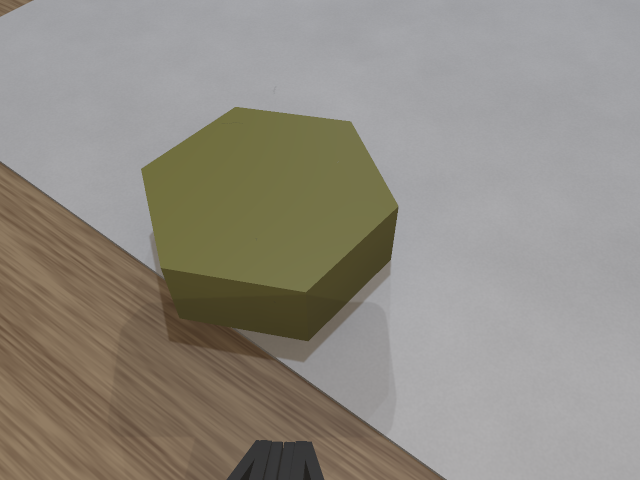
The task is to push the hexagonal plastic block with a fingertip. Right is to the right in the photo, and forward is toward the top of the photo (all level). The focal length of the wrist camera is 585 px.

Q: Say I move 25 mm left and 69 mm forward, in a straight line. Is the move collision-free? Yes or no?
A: No
